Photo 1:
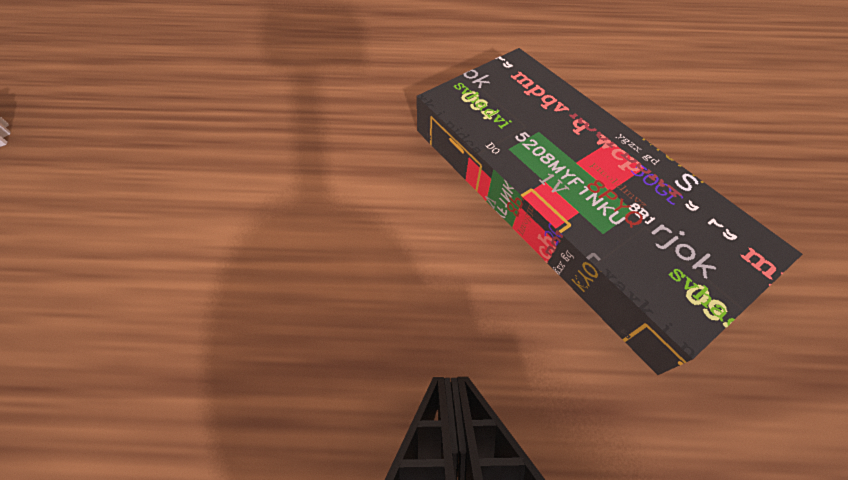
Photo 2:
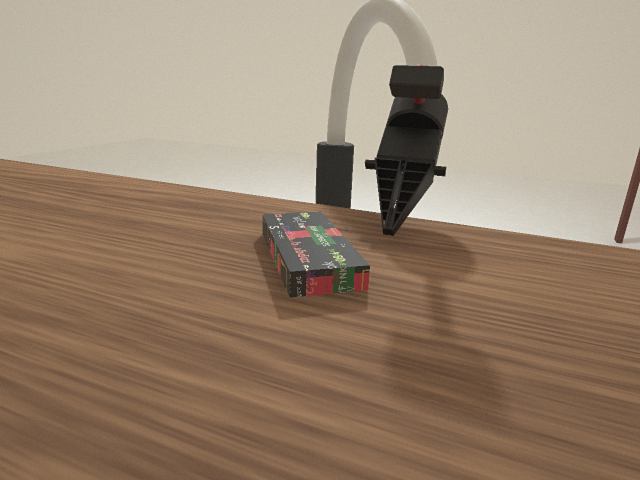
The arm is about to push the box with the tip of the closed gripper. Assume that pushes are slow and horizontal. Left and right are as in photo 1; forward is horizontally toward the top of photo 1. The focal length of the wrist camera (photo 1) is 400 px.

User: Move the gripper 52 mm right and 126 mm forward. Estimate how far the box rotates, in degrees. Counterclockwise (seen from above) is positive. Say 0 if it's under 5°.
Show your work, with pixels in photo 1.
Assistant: The push goes from (450, 390) to (544, 131).
In photo 1, it goes mostly up.
The center of mass is at (575, 181). Projected to the push's height, it's at (572, 187).
The push's line passes left of the center of mass.
Pushing up, left of the center of mass, turns it clockwise.
Answer: -20

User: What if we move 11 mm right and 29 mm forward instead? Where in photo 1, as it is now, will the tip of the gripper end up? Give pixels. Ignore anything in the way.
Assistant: (476, 310)

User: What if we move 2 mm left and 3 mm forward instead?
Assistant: (444, 382)

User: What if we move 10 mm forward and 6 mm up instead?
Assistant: (450, 357)

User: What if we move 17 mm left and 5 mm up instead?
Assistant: (400, 387)
